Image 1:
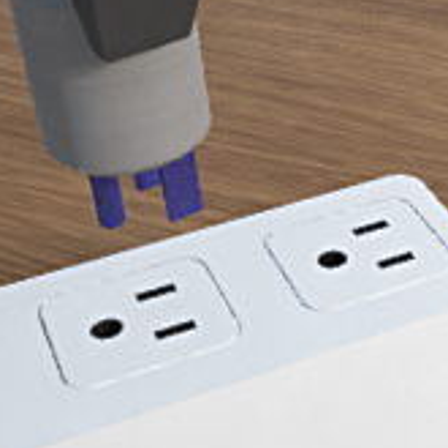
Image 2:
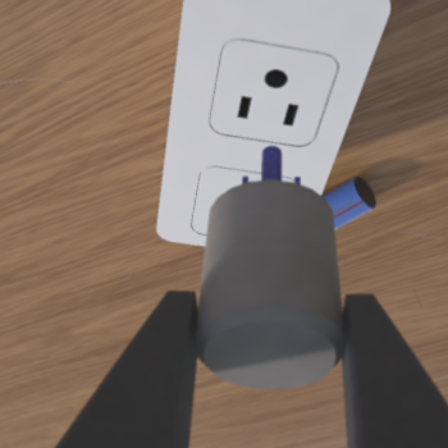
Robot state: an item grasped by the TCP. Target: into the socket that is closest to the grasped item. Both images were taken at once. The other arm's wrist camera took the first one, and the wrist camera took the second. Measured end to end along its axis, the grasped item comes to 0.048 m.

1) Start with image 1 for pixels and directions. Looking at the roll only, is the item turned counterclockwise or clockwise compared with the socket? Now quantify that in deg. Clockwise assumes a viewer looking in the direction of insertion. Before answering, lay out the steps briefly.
Across its tip, its midline runs from (100, 227) to (185, 194)
Matched to the socket, that would run from (97, 223) to (188, 198)
So it's rolled about 11° counterclockwise
=> 11° counterclockwise
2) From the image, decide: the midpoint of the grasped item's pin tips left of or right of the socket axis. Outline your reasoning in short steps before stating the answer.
Tip at (143, 210), socket at (138, 319)
Gap along the axis ≈ 22.1 mm
Pushed straight in, it lands at (162, 307)
Its miss has a component of 25.3 px right
Scale that way ≈ 5.54 px/mm
Offset = 25.3 / 5.54 = 4.6 mm
=> right
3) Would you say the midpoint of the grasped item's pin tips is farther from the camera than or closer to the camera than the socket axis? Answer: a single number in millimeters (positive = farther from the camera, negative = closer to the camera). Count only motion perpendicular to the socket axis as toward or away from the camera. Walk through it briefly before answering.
Image 1: tip at (143, 210), socket at (138, 319)
Image 2: tip at (271, 169), socket at (271, 96)
Let g be the gap along the axis, d the offset away from image 1's camera, and s the offset to the right in image 1
s ≈ 4.6 mm
In image 1 it looks 18.7 mm out along the axis: 0.79 g + 0.61 d - 0.01 s = 18.7
In image 2 it looks 0.4 mm across the axis (right is positive): 0.94 d - 0.33 s = 0.4
Solving: g = 22.2 mm, d = 2.0 mm
=> 2.0
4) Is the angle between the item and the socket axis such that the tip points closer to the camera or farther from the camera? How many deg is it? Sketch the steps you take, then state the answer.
If it were straight, the item would be seen about 57° from end-on
It's seen about 57° from end-on
Its tail end leans 57 - 57 = 0°
=> 0°
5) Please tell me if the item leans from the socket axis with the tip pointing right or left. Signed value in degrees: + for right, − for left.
0
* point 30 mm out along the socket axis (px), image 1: (111, 184)
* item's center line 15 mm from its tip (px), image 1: (129, 139)
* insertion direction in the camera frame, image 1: [0.00, 0.84, 0.55]
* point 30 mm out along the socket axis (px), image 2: (269, 178)
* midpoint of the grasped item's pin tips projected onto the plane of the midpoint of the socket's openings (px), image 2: (272, 111)
